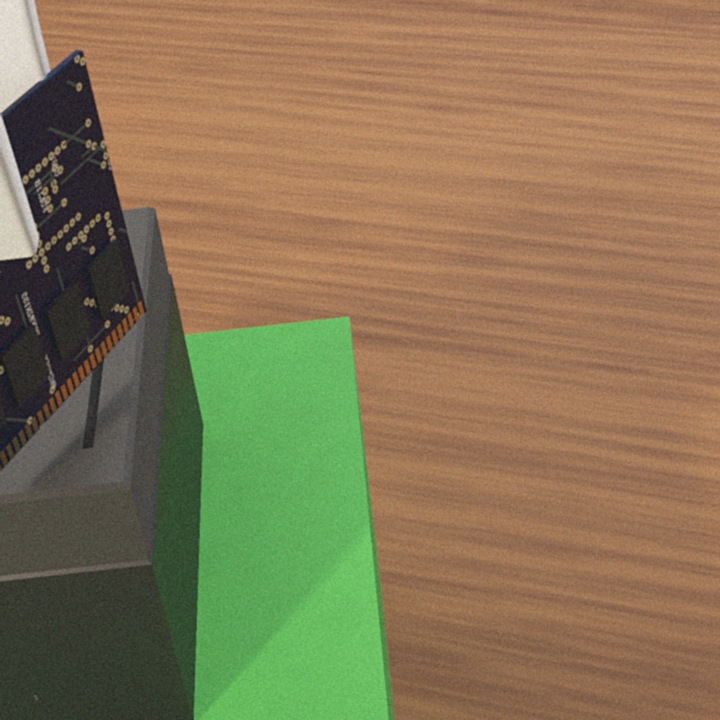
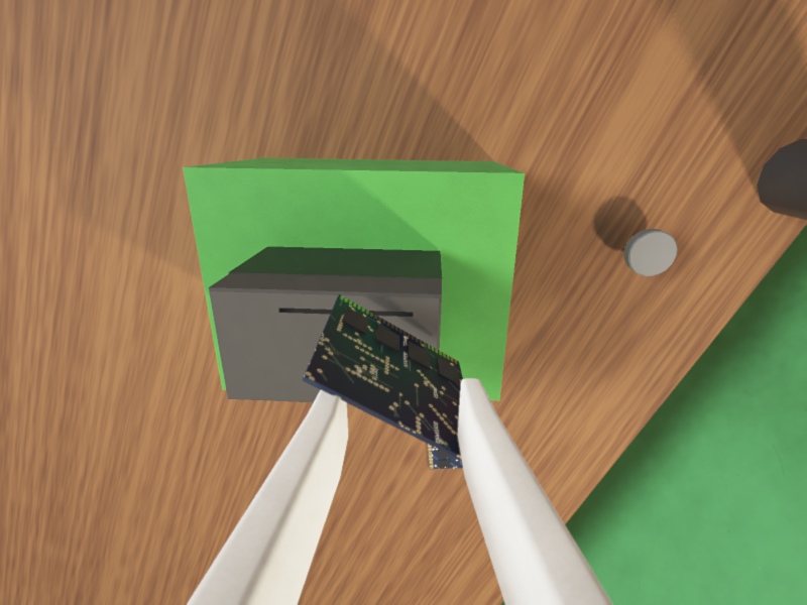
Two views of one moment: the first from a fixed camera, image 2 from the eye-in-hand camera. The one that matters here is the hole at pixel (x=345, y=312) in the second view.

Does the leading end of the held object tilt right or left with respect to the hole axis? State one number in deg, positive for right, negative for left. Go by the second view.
-3.3

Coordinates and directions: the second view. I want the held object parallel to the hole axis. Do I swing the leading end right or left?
Right

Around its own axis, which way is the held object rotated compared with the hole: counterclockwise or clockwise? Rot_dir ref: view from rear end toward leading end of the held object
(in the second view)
Clockwise

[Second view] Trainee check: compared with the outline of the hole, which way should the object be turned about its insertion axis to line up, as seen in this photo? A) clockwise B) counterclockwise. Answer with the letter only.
B

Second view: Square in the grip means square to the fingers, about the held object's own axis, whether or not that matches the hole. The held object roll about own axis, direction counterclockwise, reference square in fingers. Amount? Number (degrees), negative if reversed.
-31.3
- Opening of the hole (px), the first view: (99, 357)
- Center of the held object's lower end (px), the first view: (63, 399)
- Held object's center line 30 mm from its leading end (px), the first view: (27, 286)
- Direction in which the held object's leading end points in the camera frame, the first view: [0.08, 0.73, 0.67]
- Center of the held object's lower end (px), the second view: (400, 330)
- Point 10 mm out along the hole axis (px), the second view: (341, 321)
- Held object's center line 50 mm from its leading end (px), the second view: (398, 397)
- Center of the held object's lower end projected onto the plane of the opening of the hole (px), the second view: (401, 321)
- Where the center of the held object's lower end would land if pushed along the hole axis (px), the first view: (73, 434)

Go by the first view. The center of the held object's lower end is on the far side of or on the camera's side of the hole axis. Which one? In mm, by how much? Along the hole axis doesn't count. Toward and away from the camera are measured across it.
Camera's side, 23.4 mm
